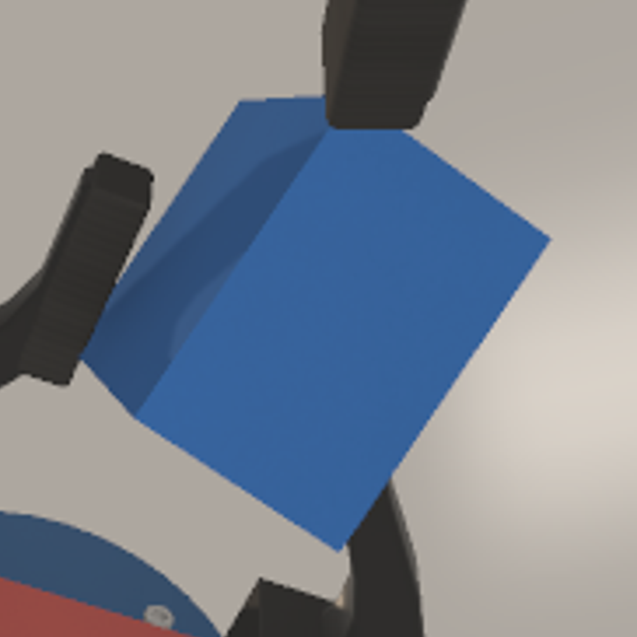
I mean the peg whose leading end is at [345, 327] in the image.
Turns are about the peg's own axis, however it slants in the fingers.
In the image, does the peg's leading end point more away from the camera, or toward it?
toward
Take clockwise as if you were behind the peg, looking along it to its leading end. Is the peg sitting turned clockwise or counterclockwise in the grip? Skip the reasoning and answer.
counterclockwise
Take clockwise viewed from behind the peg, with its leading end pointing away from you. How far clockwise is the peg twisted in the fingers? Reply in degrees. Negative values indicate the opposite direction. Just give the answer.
-15
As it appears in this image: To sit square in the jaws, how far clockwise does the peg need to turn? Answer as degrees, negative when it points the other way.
-15
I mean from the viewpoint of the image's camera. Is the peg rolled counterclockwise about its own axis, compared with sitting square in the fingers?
no
